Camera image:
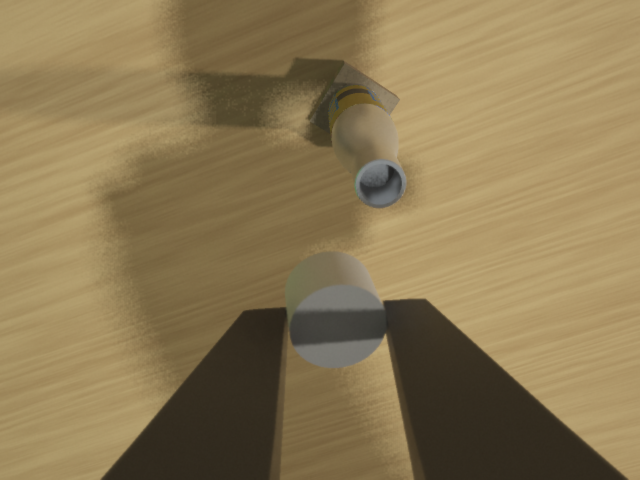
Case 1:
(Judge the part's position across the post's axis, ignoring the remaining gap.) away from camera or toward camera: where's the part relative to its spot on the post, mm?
away from camera, 8 mm
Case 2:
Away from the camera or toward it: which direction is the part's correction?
Toward the camera.
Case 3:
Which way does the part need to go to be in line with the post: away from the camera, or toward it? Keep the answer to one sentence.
It needs to go toward the camera.
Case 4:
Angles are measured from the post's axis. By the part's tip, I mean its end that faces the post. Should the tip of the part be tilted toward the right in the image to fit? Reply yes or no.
yes
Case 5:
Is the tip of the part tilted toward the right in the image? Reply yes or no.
no
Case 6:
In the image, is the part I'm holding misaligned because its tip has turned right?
No
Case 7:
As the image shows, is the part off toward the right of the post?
No
